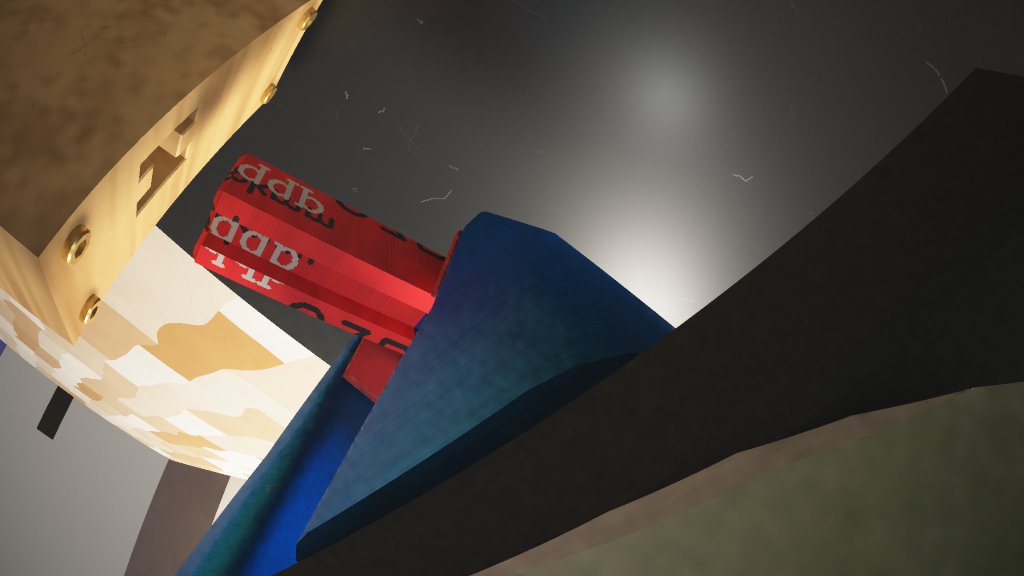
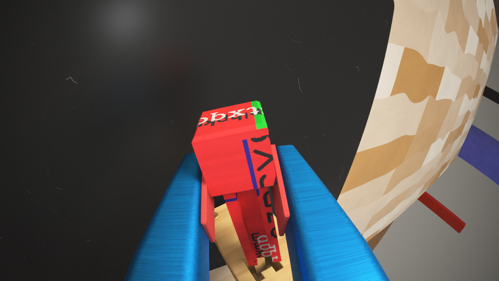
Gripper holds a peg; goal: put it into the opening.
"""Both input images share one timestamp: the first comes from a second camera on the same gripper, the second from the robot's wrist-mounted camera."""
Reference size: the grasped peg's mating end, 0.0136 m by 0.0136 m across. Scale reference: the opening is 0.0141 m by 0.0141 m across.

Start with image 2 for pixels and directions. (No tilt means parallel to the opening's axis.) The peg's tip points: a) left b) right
b
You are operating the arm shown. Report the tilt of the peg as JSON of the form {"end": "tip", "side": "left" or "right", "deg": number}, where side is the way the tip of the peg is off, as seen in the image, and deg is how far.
{"end": "tip", "side": "right", "deg": 3}
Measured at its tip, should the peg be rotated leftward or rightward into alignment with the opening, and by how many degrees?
Leftward, 3°
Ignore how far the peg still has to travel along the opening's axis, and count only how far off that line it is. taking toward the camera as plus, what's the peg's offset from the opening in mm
-1 mm
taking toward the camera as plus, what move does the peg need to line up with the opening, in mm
+1 mm
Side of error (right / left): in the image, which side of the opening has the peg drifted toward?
Right
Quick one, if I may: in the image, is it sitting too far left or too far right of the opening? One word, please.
right
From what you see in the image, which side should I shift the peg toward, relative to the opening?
The left
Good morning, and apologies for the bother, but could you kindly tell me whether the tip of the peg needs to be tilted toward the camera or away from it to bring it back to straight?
Away
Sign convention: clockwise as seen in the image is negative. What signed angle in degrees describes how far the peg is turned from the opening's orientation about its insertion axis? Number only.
-24
